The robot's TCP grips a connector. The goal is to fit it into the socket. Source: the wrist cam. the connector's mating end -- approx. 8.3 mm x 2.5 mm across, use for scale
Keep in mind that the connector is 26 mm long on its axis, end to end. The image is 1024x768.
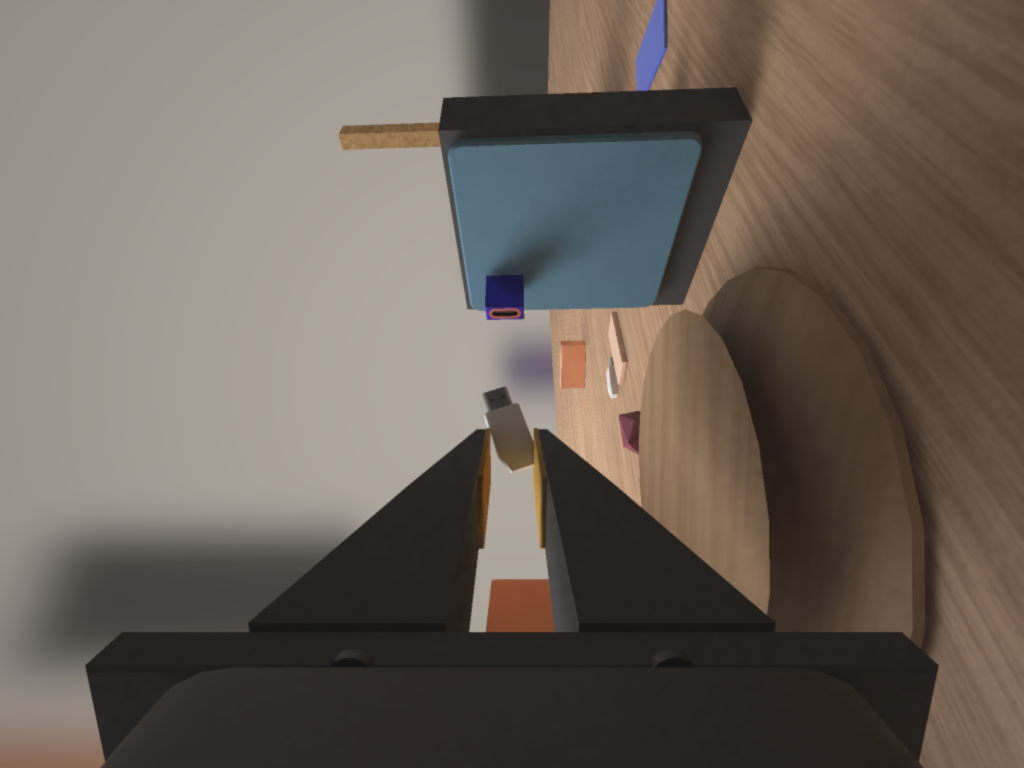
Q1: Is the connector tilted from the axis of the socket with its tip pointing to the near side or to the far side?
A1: Near side
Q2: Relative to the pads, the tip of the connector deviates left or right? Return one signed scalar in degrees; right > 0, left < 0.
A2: -19
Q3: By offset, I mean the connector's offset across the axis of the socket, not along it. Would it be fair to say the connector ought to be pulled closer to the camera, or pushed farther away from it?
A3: pulled
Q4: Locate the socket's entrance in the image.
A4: (504, 313)
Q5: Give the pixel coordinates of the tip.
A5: (494, 390)
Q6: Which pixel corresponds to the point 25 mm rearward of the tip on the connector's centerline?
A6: (521, 465)
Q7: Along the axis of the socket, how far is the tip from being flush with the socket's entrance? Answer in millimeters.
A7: 26.2 mm
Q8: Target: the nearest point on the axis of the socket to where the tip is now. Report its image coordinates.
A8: (504, 379)
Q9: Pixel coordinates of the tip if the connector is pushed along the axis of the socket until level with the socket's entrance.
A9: (495, 326)
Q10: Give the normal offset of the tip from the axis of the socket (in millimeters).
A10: 7.2 mm
